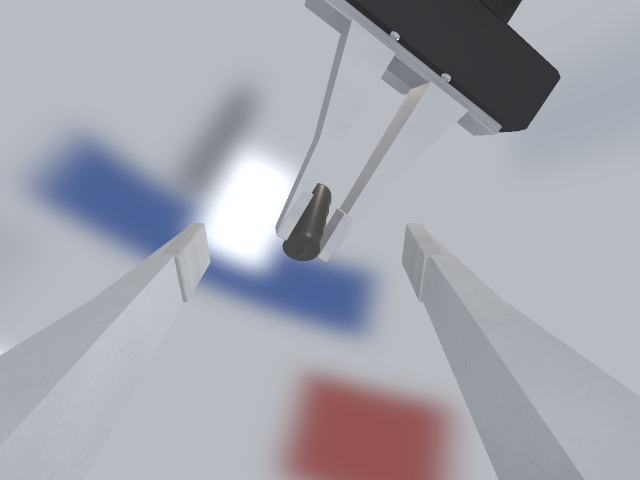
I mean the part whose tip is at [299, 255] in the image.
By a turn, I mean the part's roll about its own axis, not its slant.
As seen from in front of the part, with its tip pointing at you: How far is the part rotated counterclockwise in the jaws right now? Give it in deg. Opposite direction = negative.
-11.4
